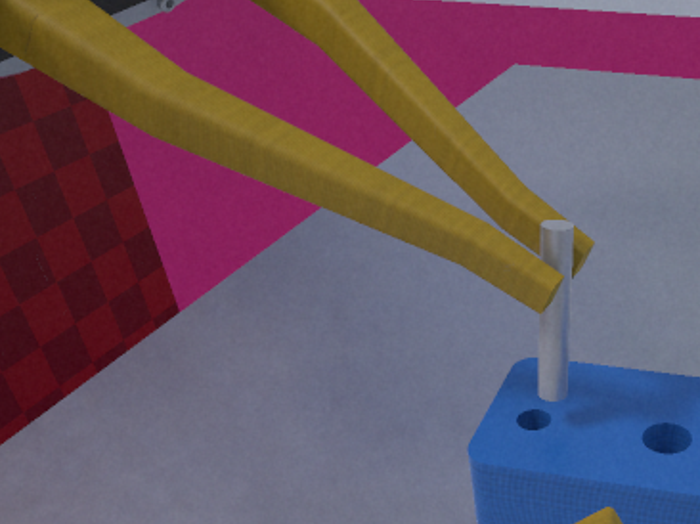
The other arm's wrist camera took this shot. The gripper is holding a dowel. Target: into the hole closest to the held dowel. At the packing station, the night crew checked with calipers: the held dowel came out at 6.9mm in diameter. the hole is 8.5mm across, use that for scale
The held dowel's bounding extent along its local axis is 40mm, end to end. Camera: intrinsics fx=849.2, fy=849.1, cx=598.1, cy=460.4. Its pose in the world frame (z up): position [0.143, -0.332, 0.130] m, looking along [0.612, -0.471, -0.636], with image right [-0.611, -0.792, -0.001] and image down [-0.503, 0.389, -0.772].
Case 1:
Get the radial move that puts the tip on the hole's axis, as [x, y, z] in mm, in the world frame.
[3.7, 3.3, 0.0]

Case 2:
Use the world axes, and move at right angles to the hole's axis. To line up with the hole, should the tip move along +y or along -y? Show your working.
Move right ≈ -4.8 mm, along [-0.54, -0.84, 0.00]
Move to the far side ≈ 1.3 mm, along [0.84, -0.54, 0.00]
y: -4.8 × -0.84 + 1.3 × -0.54 = 3.3 mm
So: +y

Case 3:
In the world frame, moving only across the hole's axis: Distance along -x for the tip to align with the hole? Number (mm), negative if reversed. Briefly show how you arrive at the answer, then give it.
Move right ≈ -4.8 mm, along [-0.54, -0.84, 0.00]
Move to the far side ≈ 1.3 mm, along [0.84, -0.54, 0.00]
x: -4.8 × -0.54 + 1.3 × 0.84 = 3.7 mm
So: -3.7

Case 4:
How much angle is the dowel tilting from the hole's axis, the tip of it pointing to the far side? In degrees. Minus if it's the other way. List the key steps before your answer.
If it were straight, the dowel would be seen about 55° from end-on
It's seen about 60° from end-on
Its top leans 60 - 55 = 5° to the far side, so its tip points to the near side
So: -5

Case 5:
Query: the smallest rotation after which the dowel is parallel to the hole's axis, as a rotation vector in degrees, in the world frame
[-6, -2, 0]

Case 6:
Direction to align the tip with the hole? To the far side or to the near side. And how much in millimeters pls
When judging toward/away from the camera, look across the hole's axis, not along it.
Far side, 1.3 mm

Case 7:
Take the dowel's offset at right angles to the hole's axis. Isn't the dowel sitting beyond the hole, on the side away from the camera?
No

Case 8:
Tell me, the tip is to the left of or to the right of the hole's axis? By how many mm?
Right, 4.8 mm

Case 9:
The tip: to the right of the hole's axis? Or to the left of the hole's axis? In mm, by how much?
Right, 4.8 mm

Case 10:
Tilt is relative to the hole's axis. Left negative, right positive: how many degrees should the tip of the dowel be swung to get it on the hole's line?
4°

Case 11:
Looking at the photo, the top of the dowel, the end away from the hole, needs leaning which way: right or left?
left

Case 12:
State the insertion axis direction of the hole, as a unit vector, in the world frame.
[0.00, 0.00, -1.00]
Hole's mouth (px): (533, 419)
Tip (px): (552, 394)
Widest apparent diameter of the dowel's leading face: 29 px
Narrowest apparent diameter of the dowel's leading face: 14 px
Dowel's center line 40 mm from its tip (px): (557, 226)
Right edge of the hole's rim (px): (551, 418)
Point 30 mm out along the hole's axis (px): (527, 309)
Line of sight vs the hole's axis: 53 deg
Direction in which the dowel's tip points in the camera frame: [-0.05, 0.83, 0.56]
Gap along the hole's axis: 8.2 mm
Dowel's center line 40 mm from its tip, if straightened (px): (545, 233)
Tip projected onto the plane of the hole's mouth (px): (553, 422)
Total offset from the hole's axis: 4.9 mm
